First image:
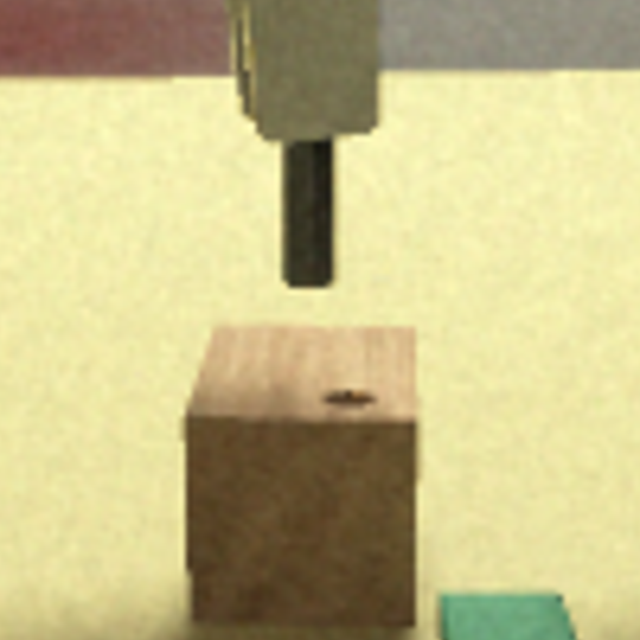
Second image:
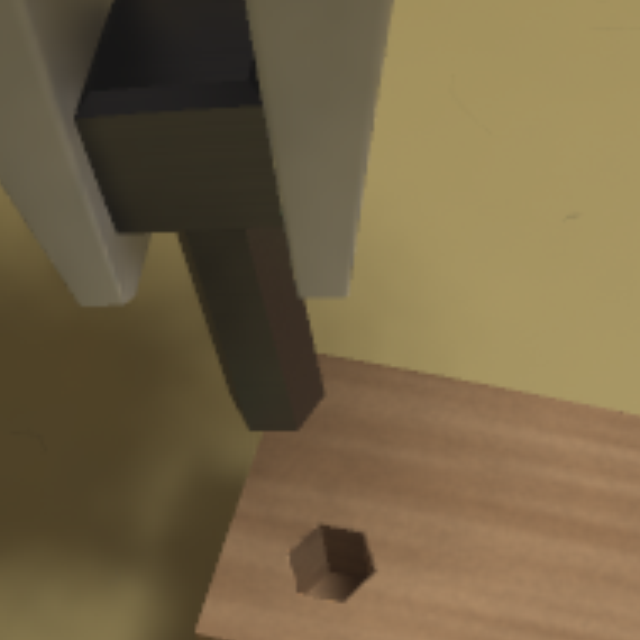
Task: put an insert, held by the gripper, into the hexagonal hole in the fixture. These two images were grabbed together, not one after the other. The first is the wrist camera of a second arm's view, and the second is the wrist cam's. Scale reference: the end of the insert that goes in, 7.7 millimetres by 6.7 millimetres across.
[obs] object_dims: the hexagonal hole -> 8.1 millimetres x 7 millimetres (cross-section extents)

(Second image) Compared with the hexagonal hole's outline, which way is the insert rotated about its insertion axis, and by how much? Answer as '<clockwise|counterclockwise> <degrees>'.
counterclockwise 12
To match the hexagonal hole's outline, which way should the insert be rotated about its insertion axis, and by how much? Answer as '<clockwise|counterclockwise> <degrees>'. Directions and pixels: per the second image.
clockwise 12
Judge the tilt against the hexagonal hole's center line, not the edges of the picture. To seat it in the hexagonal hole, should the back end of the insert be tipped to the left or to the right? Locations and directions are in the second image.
right
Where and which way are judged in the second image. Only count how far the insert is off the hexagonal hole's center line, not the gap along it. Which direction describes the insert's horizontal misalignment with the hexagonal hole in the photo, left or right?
Left
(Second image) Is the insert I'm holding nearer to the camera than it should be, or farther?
It's farther than it should be.
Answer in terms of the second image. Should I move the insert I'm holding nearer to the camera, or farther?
I should move it nearer.
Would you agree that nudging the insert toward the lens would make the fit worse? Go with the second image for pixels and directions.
No
